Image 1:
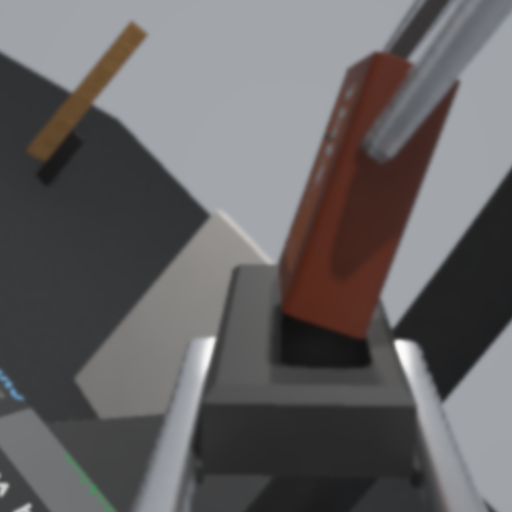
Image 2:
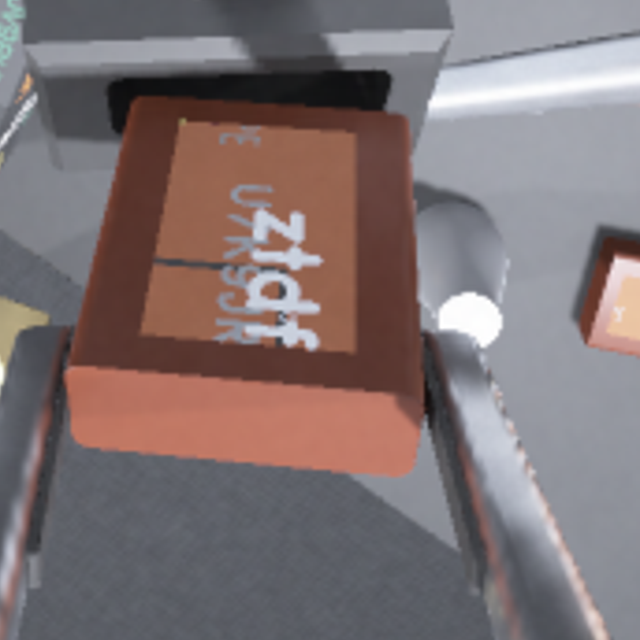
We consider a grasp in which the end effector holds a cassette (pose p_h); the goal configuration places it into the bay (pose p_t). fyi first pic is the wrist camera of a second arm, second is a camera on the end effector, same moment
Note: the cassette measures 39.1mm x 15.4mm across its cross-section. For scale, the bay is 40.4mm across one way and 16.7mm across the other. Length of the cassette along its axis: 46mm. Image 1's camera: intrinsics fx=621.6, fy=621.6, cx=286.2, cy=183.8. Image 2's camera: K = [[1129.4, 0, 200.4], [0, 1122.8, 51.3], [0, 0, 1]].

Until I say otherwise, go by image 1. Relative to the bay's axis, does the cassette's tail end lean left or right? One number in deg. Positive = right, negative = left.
18
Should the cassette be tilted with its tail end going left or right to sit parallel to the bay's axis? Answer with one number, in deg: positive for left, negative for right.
18
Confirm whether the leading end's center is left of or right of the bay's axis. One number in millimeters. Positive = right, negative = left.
-1
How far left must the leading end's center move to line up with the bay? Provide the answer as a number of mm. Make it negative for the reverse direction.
-1
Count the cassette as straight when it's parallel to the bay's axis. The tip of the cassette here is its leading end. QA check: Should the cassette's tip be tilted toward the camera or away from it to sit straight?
The tip should be tilted 10° away from the camera.
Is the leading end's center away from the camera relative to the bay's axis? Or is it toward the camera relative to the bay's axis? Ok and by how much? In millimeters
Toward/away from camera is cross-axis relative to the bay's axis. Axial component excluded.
3 mm toward
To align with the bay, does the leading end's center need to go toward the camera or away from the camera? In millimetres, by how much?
3 mm away
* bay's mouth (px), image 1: (321, 316)
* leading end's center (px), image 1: (315, 295)
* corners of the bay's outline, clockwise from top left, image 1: (282, 277), (352, 278), (375, 369), (279, 367)
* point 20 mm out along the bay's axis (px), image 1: (324, 223)
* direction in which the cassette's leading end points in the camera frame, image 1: [-0.33, 0.94, 0.09]
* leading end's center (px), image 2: (267, 144)
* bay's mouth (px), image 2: (248, 104)
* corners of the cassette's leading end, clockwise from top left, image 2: (130, 93), (411, 112), (400, 192), (134, 172)
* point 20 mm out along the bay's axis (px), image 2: (257, 230)
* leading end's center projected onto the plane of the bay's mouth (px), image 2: (264, 109)
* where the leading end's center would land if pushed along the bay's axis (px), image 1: (314, 321)
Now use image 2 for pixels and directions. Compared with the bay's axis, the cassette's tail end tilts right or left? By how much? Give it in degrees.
7 deg left
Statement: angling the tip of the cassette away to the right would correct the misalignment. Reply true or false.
false
